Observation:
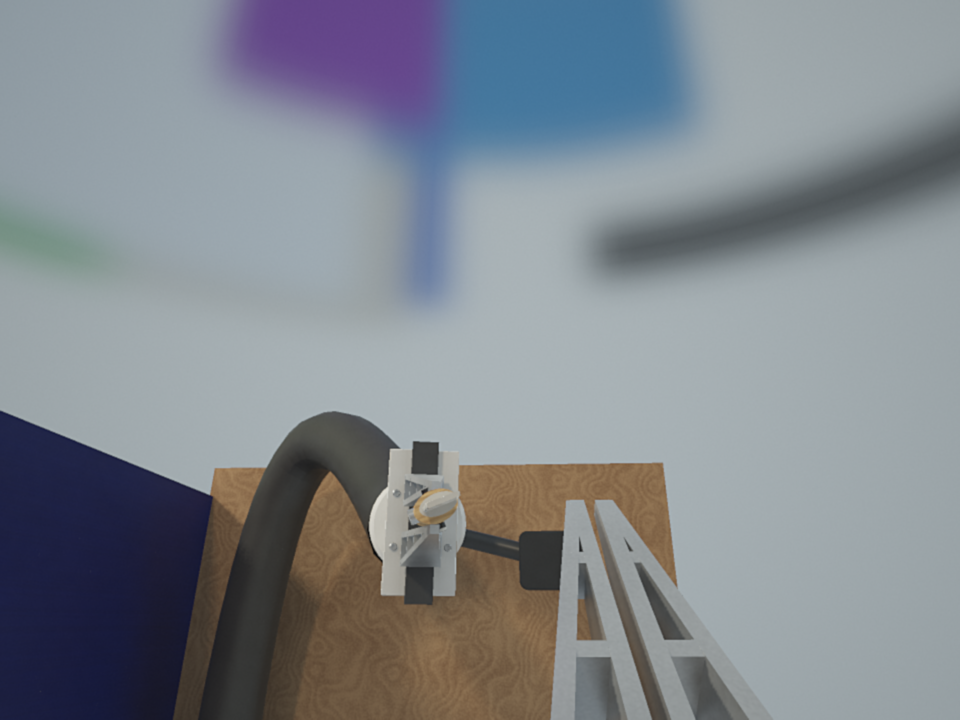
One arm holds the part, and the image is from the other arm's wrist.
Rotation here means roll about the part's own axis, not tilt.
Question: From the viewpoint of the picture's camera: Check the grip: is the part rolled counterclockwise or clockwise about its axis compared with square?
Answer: counterclockwise
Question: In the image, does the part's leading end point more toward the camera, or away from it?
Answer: toward
